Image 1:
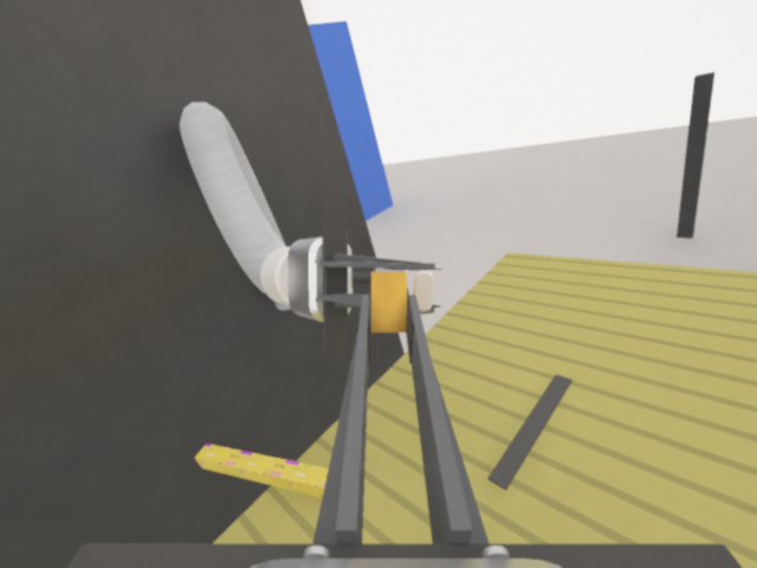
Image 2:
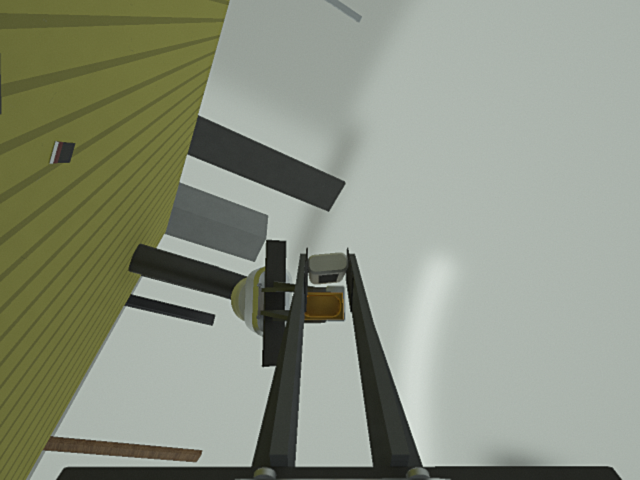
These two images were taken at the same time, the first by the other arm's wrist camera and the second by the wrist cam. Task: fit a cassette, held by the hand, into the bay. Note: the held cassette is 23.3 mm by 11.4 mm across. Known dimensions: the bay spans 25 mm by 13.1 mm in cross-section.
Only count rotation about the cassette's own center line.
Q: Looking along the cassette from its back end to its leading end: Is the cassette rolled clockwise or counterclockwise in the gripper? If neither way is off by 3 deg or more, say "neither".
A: Counterclockwise

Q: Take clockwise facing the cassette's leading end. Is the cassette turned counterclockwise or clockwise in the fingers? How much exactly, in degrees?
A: Clockwise, 6 deg

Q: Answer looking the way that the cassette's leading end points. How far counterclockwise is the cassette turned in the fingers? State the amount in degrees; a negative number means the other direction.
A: 6
